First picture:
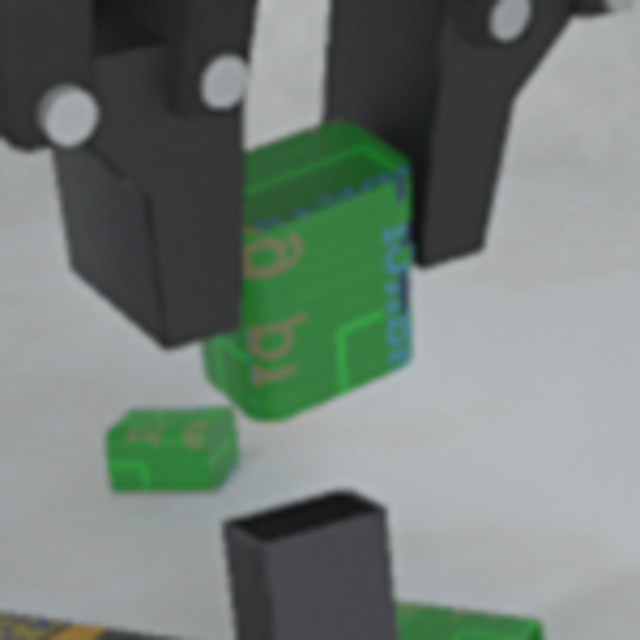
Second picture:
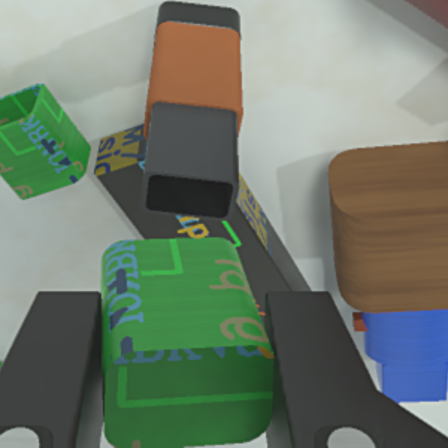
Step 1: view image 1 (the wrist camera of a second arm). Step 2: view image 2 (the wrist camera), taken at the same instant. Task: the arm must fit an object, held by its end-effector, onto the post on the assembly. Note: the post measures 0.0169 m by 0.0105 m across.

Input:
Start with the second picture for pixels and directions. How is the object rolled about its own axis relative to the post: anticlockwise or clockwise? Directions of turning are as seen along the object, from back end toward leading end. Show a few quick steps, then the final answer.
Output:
Across its leading end, its midline runs from [100, 282] to [235, 276]
Matched to the post, that would run from [100, 279] to [234, 279]
So it's rolled about 2° anticlockwise
=> Anticlockwise

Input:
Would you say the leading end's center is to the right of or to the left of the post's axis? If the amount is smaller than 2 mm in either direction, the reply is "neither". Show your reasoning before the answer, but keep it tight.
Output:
Leading end at [168, 279], post at [188, 196]
Gap along the axis ≈ 17.2 mm
Pushed straight on, it lands at [174, 194]
Its miss has a component of 14.2 px to the left
Scale that way ≈ 5.65 px/mm
Offset = 14.2 / 5.65 = 2.5 mm
=> Left

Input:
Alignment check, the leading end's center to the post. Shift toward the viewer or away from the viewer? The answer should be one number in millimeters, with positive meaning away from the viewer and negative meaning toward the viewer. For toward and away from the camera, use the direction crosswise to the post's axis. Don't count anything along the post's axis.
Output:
0.2

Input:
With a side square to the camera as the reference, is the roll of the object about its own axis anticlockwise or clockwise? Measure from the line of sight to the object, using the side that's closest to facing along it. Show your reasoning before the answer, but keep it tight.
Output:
Across its leading end, its midline runs from [100, 282] to [235, 276]
Square to the camera, that would run from [101, 294] to [234, 264]
So it's rolled about 12° clockwise
=> Clockwise

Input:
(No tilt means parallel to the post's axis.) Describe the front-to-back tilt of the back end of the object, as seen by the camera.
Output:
Leaning toward the camera

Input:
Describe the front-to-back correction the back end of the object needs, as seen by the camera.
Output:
Leaning away from the camera

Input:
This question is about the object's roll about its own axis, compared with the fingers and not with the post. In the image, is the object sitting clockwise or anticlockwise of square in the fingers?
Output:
clockwise

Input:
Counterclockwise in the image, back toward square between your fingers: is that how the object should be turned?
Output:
Yes

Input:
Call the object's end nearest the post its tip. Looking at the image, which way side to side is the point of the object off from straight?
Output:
Left

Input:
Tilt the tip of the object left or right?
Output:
Right
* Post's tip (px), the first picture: [303, 515]
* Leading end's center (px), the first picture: [308, 363]
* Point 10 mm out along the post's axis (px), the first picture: [294, 431]
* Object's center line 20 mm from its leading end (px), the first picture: [295, 205]
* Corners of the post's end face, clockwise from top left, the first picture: [215, 522], [346, 485], [392, 509], [257, 548]
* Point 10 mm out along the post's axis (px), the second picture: [186, 243]
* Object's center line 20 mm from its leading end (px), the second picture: [186, 377]
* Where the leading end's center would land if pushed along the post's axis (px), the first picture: [324, 510]
